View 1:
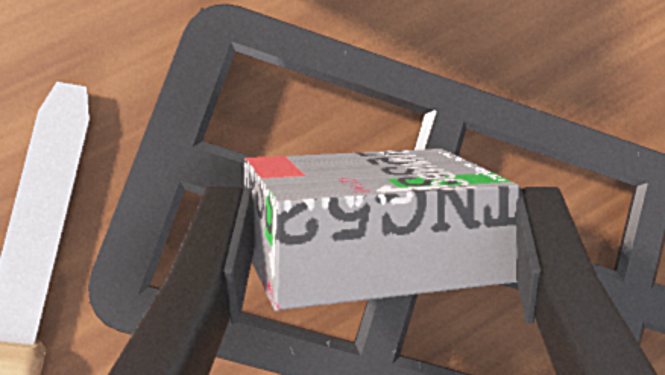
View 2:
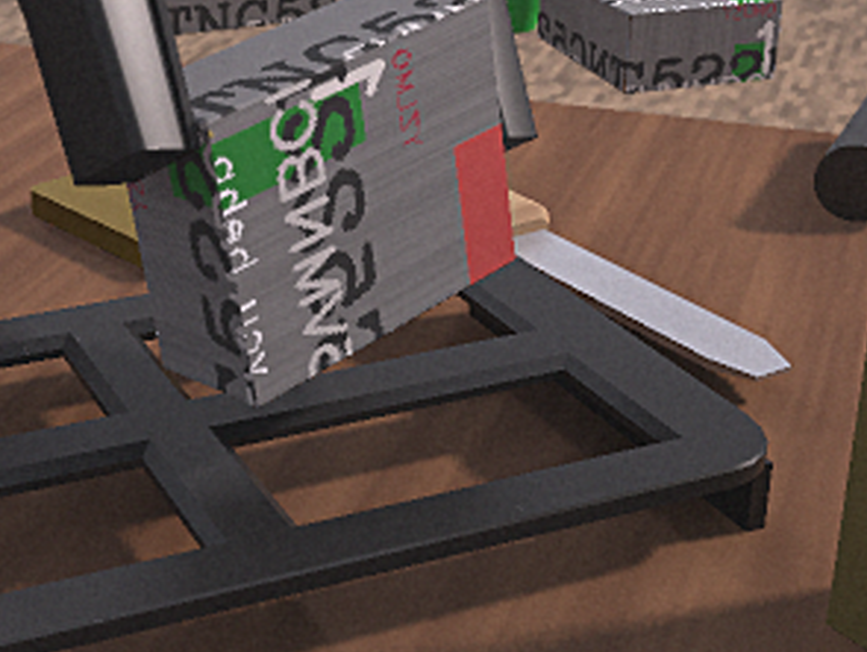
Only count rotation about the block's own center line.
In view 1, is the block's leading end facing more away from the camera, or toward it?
away

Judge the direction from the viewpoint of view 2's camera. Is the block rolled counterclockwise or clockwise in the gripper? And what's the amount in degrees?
1° clockwise
